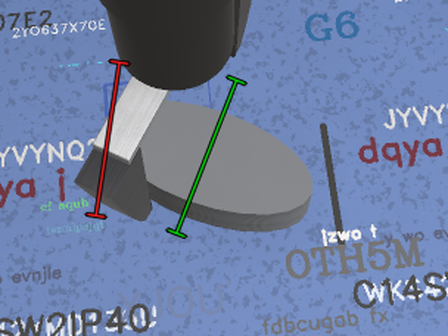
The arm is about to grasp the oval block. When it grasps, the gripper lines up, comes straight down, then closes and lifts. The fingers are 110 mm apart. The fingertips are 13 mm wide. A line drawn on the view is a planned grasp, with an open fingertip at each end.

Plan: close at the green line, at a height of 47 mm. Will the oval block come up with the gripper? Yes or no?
No
